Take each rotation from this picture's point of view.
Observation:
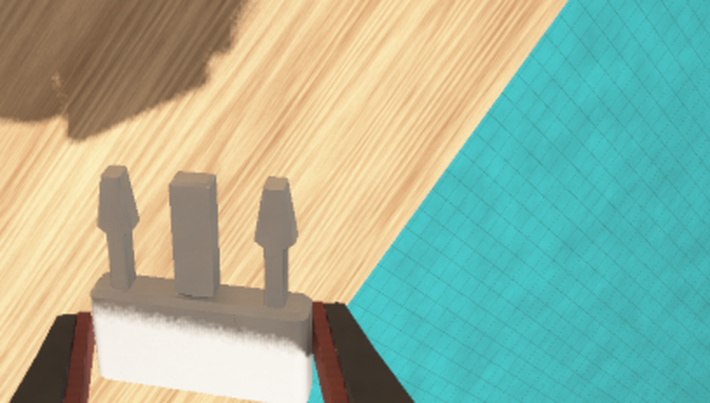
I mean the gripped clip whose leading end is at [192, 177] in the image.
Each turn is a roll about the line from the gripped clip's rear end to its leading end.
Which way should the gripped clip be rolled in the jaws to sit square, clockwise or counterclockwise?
Counterclockwise
